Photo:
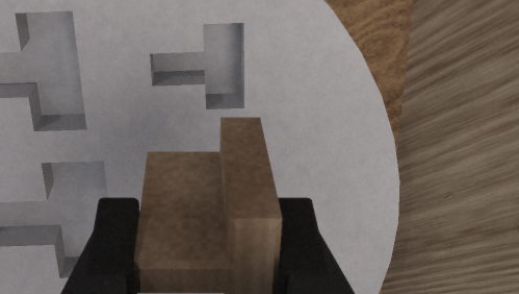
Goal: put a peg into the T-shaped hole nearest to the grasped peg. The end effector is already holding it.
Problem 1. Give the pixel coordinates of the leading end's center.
(202, 163)

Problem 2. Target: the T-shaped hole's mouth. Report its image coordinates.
(197, 68)

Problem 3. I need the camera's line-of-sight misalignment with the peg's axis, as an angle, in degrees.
33.4°

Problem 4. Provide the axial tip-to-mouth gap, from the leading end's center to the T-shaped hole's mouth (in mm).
54.3 mm

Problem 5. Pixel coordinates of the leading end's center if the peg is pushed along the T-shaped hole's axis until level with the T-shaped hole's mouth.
(199, 74)

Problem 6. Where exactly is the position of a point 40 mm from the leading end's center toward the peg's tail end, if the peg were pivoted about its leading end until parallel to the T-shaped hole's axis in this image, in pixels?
(206, 276)

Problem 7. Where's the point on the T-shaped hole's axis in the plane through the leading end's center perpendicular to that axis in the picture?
(199, 155)

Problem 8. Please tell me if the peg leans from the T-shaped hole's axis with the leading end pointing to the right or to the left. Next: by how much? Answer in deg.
0.0°

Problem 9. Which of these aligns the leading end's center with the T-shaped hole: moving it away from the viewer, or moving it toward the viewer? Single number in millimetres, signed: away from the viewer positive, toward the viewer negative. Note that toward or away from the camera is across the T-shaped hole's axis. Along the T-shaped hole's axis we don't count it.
-2.3

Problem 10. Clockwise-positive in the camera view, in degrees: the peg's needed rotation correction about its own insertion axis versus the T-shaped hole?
-2.3°

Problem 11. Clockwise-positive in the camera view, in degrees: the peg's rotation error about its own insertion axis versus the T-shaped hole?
2.3°
